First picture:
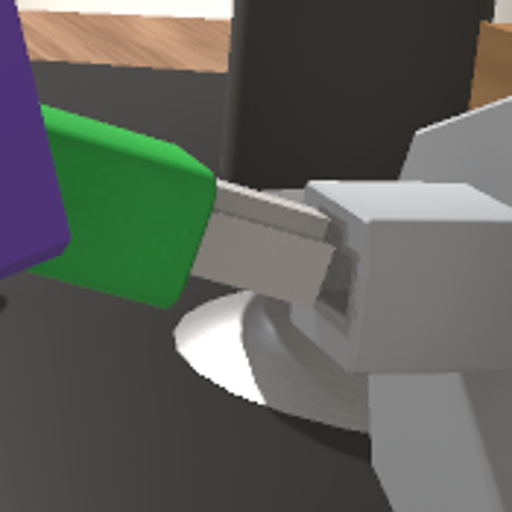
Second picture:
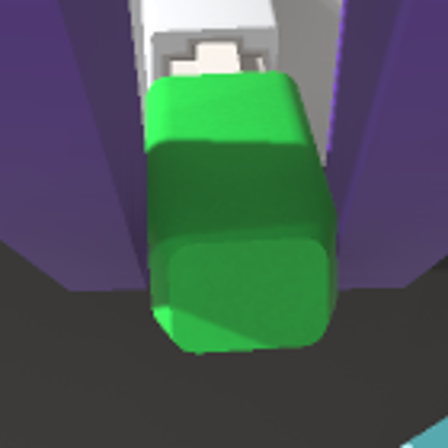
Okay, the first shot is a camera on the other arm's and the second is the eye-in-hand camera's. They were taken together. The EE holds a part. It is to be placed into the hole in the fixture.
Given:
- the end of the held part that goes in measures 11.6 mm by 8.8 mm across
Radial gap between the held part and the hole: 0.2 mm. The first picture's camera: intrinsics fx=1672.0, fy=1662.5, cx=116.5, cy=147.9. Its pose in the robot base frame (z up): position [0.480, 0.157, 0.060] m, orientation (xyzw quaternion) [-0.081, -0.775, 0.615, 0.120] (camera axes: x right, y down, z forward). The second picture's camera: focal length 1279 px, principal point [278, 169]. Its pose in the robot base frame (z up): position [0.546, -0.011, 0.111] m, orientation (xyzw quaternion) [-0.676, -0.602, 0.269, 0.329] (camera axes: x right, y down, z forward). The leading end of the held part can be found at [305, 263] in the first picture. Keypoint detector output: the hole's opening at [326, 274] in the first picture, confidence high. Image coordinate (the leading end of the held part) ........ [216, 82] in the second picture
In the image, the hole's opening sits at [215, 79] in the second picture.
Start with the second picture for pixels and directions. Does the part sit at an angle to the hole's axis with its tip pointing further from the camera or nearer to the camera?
further

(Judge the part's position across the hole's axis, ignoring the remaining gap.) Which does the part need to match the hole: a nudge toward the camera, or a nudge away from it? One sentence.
It needs a nudge away from the camera.

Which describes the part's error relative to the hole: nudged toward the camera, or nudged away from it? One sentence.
It's nudged toward the camera.
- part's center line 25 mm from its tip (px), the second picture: [229, 163]
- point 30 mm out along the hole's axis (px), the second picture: [239, 232]
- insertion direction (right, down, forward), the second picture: [-0.13, -0.64, 0.76]
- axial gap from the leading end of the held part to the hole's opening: 2.5 mm
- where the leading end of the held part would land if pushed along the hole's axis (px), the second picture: [215, 71]
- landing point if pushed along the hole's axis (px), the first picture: [328, 263]
